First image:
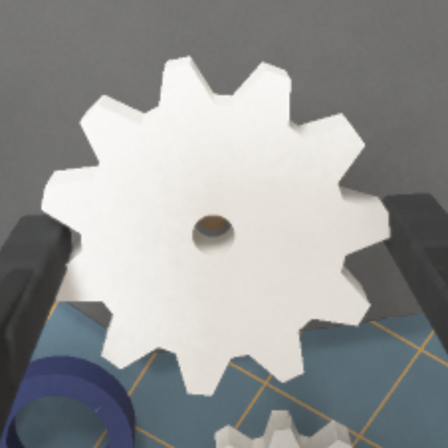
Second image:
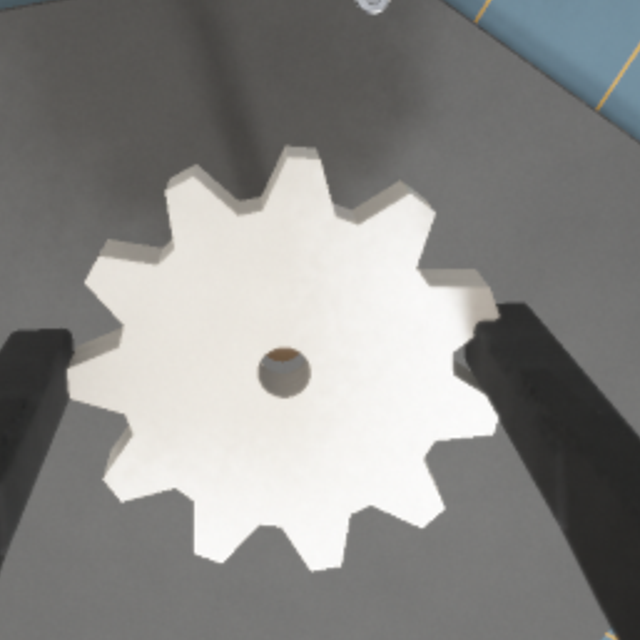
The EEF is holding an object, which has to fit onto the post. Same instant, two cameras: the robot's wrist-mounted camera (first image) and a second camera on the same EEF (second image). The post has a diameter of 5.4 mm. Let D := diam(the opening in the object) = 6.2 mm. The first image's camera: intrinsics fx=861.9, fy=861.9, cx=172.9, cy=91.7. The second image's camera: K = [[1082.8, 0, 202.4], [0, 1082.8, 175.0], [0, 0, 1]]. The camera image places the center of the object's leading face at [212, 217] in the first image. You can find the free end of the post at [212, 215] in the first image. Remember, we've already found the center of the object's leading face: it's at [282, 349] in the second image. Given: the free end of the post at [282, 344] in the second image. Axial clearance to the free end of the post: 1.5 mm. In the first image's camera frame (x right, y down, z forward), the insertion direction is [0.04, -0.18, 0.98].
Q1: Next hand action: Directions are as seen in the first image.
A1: It's lined up and straight, so slide it straight on.
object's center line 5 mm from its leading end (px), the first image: [213, 228]
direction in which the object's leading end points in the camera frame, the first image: [0.03, -0.18, 0.98]
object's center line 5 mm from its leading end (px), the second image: [283, 364]
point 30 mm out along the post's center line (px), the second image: [292, 449]
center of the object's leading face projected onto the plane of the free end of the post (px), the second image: [281, 345]
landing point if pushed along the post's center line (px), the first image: [212, 214]
